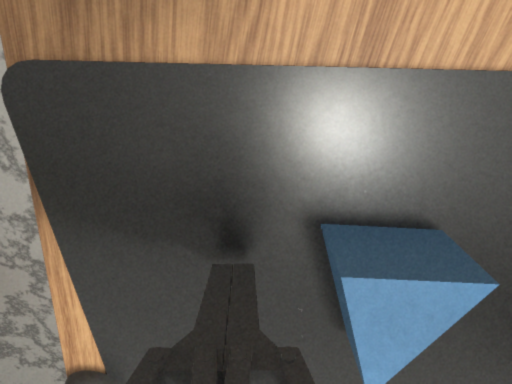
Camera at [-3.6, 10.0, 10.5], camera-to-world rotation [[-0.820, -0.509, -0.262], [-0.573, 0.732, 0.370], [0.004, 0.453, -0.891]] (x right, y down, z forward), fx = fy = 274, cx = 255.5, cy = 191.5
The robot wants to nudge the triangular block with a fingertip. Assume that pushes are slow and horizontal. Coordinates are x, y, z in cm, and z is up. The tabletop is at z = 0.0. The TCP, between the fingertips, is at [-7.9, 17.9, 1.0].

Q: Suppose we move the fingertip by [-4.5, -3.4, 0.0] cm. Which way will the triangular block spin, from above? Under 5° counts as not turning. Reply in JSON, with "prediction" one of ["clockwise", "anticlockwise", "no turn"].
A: {"prediction": "clockwise"}

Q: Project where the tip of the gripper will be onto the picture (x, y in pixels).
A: [357, 267]

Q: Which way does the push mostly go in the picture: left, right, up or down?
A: right

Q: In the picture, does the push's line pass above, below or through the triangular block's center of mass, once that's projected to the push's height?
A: Above it

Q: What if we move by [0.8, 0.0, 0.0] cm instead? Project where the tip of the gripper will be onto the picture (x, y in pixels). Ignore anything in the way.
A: [217, 263]

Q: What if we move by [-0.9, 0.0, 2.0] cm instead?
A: [249, 315]
